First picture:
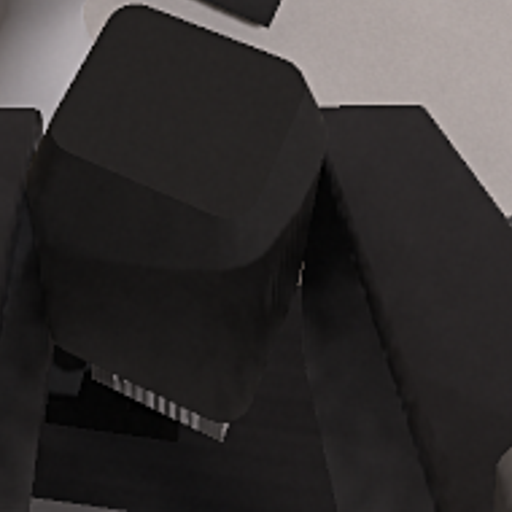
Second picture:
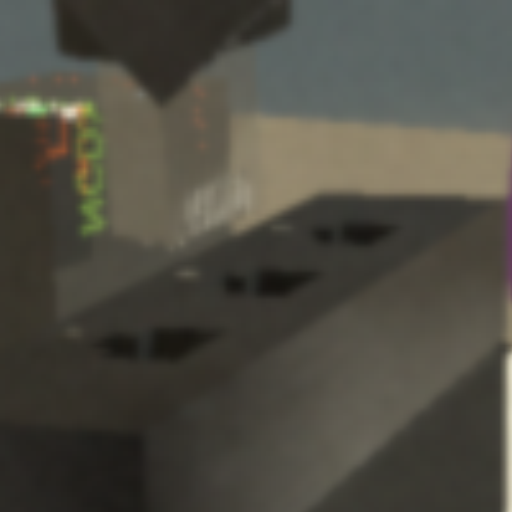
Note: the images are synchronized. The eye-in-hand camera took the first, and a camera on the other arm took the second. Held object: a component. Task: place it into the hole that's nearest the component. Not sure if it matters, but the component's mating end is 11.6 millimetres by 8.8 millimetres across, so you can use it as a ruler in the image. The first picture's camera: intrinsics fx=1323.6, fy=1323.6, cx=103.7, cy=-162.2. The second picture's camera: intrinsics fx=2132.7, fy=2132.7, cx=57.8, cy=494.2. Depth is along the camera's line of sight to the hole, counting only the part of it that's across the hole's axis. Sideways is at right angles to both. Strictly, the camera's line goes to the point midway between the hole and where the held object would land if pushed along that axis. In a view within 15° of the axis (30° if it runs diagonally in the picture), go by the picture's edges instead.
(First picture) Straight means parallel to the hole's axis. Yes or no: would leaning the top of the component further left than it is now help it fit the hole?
no
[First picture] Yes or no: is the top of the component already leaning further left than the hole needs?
yes
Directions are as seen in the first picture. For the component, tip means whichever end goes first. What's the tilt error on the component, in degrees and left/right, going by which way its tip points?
7° right
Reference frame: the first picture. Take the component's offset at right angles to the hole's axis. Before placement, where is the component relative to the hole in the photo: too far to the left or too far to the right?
It's too far to the right.
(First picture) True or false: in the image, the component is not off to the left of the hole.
True
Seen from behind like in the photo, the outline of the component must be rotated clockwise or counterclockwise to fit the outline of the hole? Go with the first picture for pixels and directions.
counterclockwise
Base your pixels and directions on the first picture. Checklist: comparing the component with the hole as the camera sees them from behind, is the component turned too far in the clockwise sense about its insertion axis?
Yes
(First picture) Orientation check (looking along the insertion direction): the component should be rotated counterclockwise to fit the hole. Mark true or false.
True
